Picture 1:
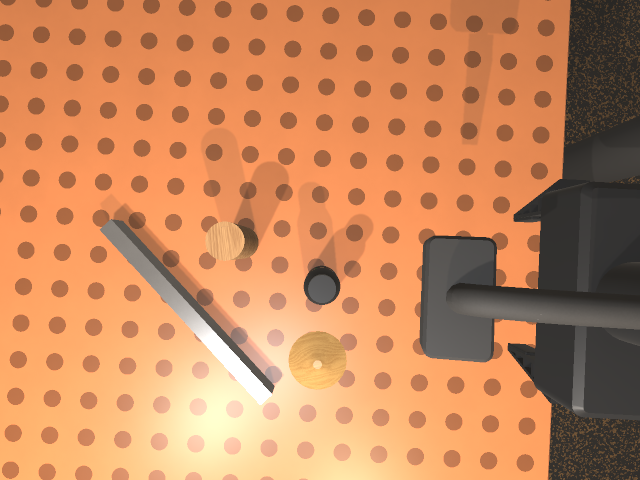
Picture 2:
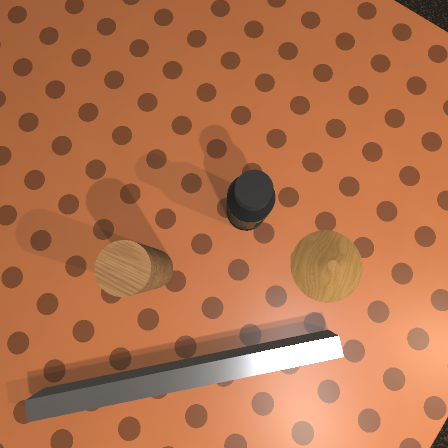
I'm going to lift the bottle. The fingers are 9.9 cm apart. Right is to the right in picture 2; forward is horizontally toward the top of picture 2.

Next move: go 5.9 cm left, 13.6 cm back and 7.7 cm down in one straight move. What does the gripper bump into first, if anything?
Nothing
